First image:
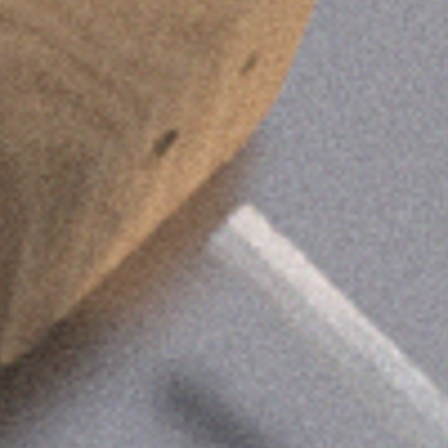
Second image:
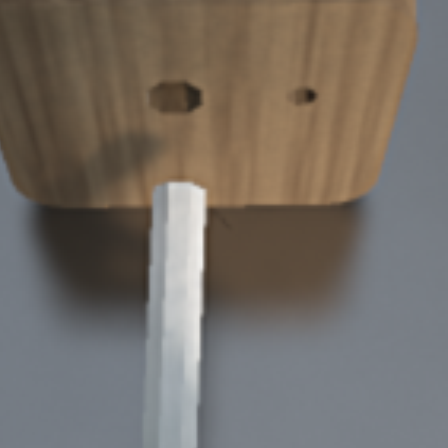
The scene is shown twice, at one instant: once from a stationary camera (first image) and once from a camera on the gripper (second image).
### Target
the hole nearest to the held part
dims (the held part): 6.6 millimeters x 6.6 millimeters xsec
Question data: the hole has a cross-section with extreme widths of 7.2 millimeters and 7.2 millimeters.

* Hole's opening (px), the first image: (157, 153)
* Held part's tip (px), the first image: (226, 225)
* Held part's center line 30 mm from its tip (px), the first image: (412, 408)
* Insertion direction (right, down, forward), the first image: [-0.72, -0.65, 0.25]
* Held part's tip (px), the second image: (179, 192)
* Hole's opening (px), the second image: (174, 98)
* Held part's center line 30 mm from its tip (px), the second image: (170, 422)
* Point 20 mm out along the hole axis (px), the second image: (174, 243)
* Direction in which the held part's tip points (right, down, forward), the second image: [0.03, -0.99, 0.16]
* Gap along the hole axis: 11 mm
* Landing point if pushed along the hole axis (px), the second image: (178, 114)
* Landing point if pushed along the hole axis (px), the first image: (155, 164)
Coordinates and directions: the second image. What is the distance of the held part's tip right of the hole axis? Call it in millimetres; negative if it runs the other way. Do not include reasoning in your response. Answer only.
1
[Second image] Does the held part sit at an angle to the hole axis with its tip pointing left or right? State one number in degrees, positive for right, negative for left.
2
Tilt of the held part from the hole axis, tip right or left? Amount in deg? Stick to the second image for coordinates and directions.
Right, 2°
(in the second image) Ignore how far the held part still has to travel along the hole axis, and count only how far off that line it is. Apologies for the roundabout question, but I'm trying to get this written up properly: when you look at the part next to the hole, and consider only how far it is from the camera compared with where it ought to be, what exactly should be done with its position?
Move it closer to the camera
